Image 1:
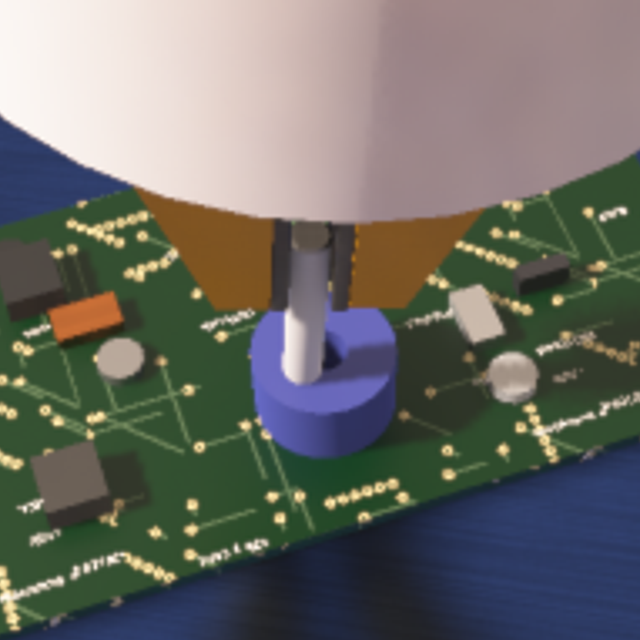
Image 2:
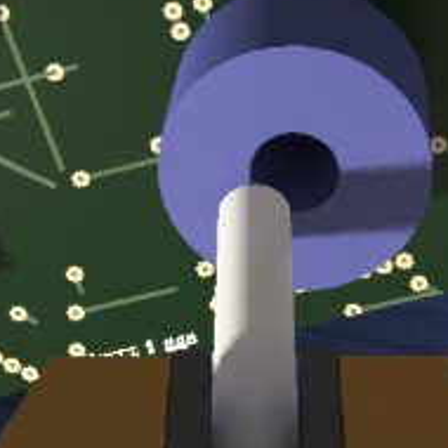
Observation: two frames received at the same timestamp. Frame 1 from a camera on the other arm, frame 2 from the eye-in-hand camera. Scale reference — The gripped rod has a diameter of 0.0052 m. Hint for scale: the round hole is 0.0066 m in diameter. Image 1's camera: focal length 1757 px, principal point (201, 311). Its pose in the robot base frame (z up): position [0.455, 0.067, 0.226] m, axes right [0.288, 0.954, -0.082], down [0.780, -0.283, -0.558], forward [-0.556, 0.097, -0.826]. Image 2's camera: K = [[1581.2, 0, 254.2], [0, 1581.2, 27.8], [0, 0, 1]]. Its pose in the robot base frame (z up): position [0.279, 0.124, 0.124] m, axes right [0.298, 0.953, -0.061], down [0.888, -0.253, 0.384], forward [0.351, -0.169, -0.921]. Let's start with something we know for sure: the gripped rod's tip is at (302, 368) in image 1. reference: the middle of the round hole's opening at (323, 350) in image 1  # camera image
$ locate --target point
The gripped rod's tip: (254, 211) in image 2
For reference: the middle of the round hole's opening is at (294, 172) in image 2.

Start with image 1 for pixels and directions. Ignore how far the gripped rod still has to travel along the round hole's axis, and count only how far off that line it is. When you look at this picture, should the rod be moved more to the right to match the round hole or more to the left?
right
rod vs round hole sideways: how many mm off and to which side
2.9 mm, left
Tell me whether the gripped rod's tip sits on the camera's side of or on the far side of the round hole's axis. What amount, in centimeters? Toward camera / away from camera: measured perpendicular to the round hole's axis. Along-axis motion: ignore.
camera's side, 0.30 cm
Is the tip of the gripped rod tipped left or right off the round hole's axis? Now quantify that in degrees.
left, 3 deg
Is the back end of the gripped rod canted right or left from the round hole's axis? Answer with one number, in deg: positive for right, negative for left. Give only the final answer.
3
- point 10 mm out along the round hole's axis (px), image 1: (321, 309)
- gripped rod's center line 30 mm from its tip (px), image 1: (309, 254)
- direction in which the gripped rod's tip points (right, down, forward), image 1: [0.02, 0.49, 0.87]
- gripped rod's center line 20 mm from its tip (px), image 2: (254, 391)
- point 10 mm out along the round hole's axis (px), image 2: (288, 242)
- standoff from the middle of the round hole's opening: 0.04 cm
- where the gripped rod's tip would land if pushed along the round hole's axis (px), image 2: (254, 208)
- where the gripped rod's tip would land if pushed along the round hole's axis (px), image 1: (302, 370)
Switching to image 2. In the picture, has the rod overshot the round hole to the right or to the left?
It has overshot to the left.
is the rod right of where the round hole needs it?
no
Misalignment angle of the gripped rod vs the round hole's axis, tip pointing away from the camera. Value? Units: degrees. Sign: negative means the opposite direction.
-4
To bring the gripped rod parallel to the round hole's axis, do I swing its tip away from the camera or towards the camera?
away
